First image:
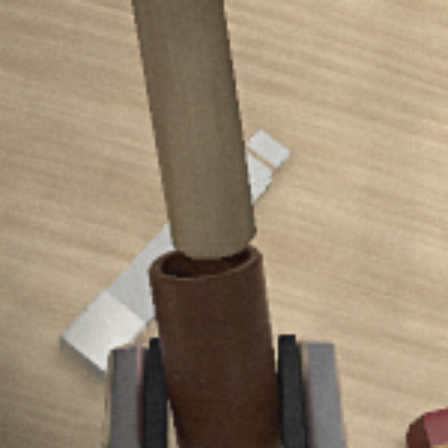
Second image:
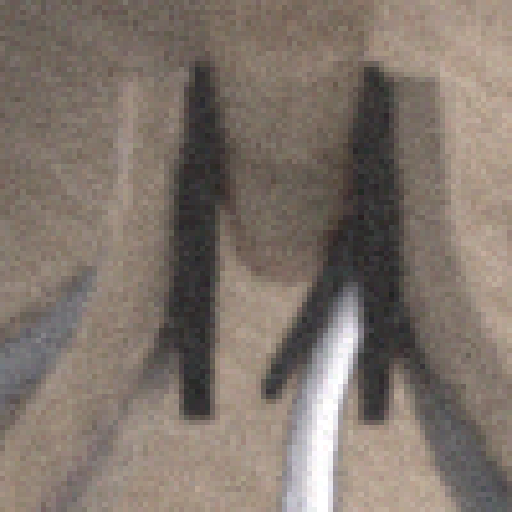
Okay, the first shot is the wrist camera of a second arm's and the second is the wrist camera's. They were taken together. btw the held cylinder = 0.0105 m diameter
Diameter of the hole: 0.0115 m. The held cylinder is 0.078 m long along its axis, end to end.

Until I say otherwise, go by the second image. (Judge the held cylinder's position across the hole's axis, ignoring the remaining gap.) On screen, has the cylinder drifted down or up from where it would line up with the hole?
Down
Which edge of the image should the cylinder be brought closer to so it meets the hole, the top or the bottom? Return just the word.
top
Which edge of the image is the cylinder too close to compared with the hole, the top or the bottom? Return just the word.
bottom
